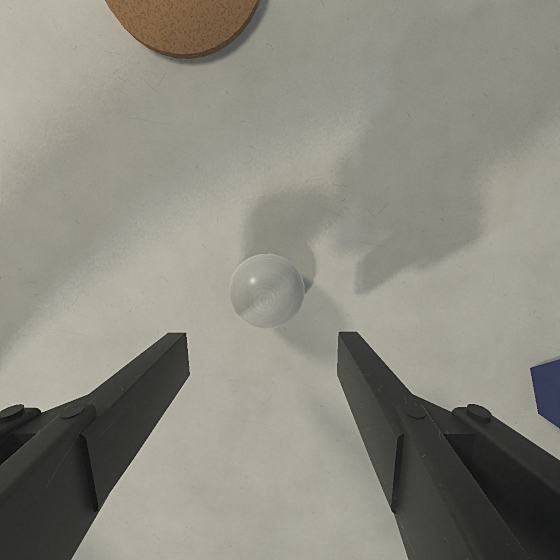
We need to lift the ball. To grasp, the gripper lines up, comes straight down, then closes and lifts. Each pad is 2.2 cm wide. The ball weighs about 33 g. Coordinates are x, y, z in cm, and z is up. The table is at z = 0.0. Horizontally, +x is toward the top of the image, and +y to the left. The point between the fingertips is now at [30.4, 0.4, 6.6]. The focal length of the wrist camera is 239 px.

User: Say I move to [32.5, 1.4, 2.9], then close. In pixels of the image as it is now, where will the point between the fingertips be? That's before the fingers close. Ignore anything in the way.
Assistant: [250, 293]

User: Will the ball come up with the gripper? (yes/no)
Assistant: yes
